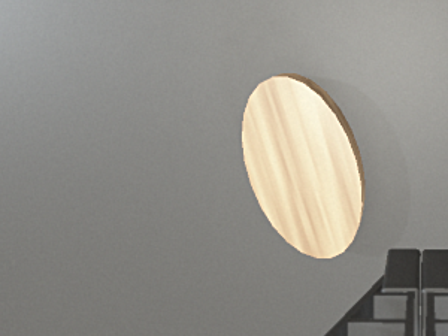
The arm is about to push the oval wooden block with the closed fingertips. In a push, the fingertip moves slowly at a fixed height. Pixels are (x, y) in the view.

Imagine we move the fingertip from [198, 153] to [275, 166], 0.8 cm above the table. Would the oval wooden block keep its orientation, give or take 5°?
Yes

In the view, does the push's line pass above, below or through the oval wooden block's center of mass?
Through it

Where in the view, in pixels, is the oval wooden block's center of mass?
[306, 167]

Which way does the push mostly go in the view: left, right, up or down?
right
